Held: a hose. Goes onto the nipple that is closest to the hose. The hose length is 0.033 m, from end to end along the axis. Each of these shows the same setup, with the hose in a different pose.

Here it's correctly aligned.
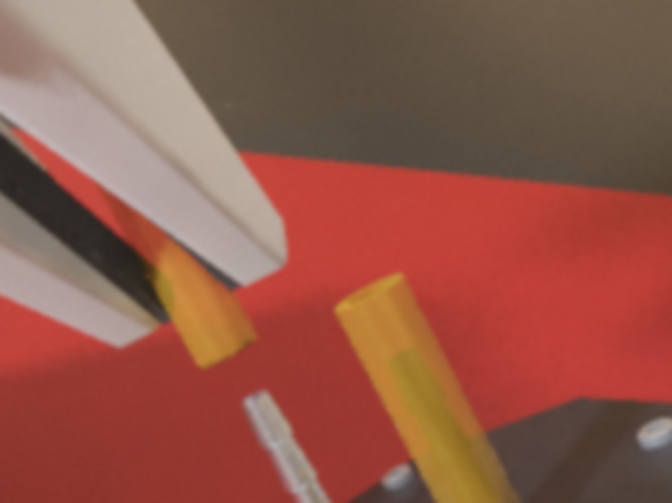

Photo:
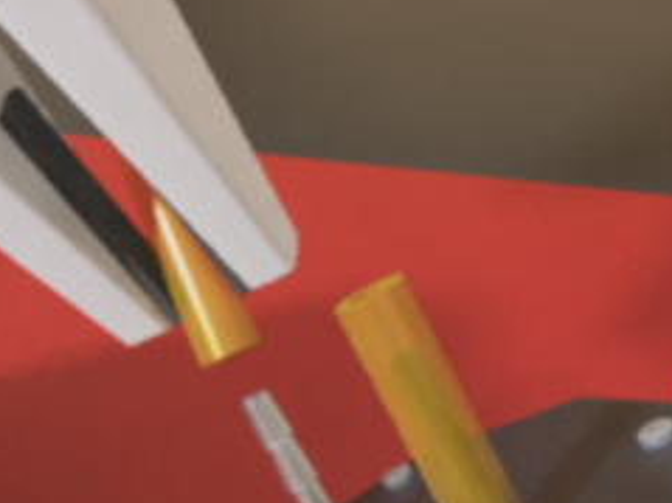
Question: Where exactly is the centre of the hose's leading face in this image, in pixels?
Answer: (232, 357)
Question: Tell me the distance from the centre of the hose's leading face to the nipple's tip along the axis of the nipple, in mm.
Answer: 5.0 mm

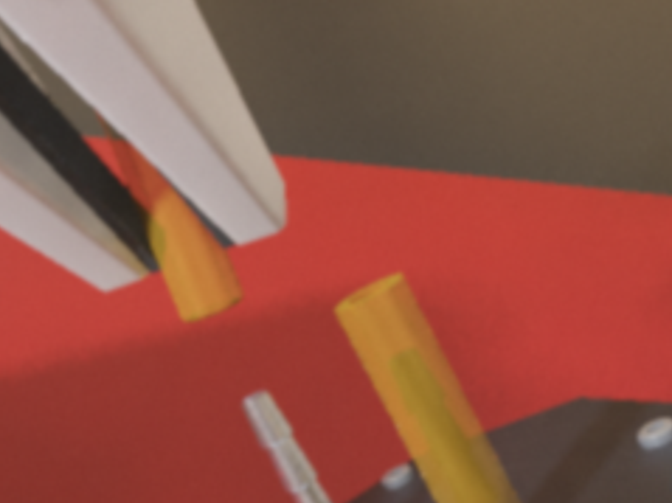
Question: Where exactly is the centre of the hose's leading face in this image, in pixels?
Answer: (214, 309)
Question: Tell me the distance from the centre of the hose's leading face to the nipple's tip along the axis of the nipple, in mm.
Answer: 11.6 mm

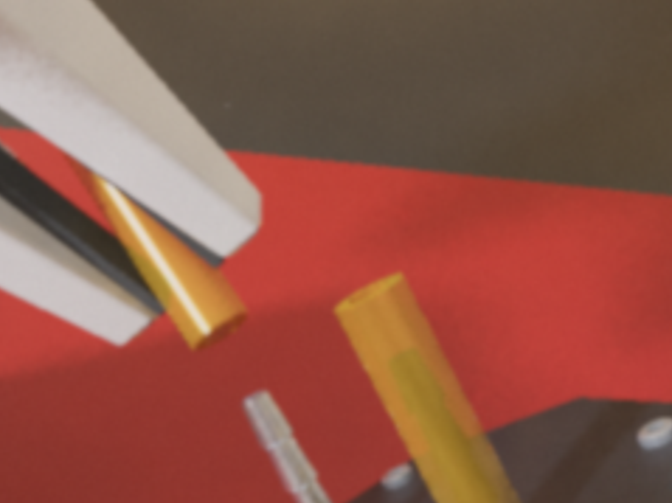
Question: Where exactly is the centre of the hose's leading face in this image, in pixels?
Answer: (221, 332)
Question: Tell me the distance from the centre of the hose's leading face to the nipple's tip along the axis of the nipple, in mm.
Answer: 8.9 mm

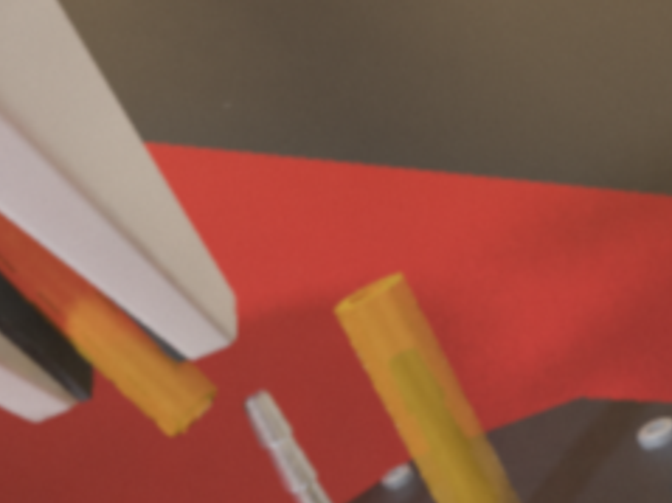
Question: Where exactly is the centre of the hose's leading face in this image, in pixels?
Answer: (194, 412)
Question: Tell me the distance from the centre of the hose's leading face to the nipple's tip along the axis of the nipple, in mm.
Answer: 2.1 mm

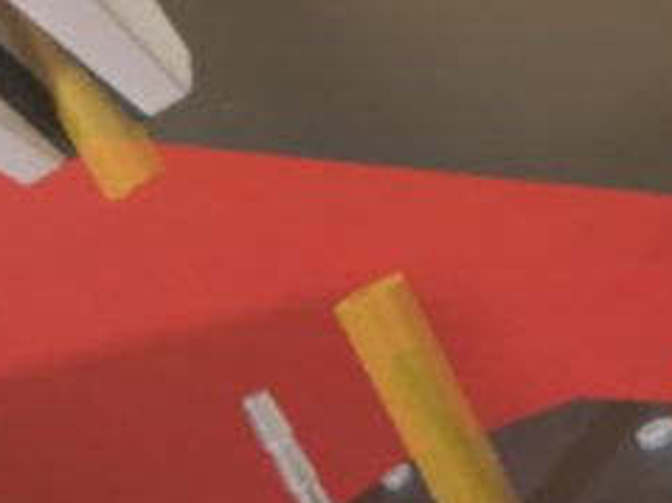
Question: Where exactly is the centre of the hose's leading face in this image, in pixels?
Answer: (139, 187)
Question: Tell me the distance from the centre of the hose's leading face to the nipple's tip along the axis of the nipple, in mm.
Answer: 28.4 mm

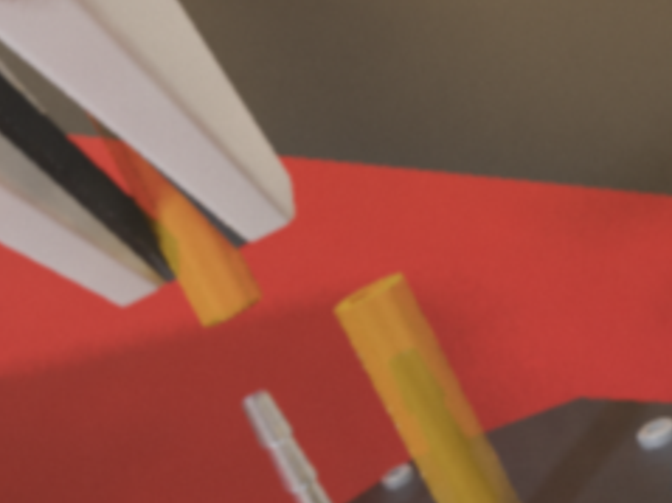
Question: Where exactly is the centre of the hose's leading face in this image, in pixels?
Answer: (234, 311)
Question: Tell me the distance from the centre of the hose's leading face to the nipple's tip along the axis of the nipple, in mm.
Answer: 10.3 mm

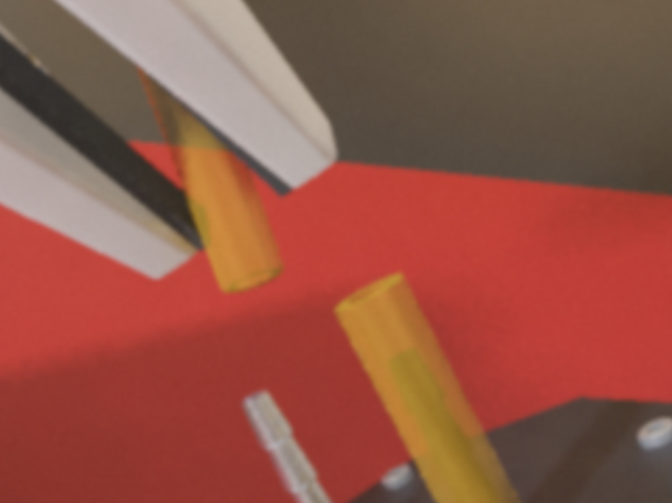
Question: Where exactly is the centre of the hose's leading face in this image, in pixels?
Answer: (253, 280)
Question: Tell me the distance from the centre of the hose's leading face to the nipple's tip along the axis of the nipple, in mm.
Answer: 12.4 mm
